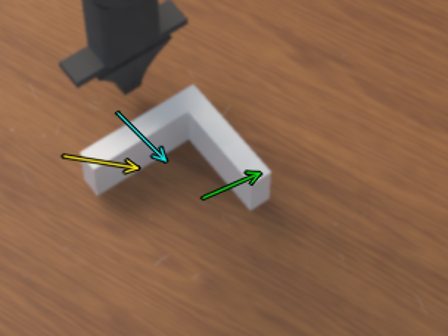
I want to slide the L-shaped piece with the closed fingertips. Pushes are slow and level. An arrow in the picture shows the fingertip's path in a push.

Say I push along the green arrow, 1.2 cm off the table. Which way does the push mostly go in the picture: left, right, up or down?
right

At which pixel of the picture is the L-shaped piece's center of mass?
[181, 146]

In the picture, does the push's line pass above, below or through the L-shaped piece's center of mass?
Below it

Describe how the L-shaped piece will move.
It slides, and turns counterclockwise by about 25° (seen from above).
